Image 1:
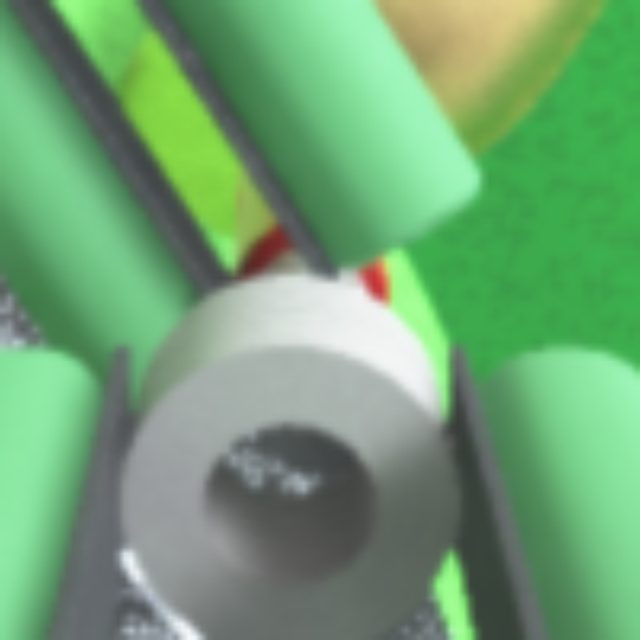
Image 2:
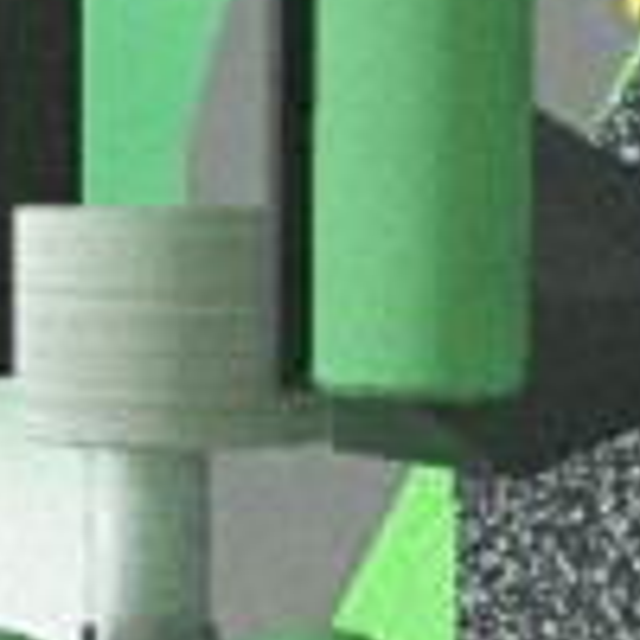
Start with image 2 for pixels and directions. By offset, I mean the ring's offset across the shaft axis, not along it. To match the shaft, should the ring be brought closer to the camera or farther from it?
Farther
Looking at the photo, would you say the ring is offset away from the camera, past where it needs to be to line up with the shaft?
No
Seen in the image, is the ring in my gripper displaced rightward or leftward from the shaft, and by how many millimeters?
Rightward, 1.6 mm
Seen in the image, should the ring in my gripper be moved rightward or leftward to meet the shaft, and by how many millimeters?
Leftward, 1.6 mm
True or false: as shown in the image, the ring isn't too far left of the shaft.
True
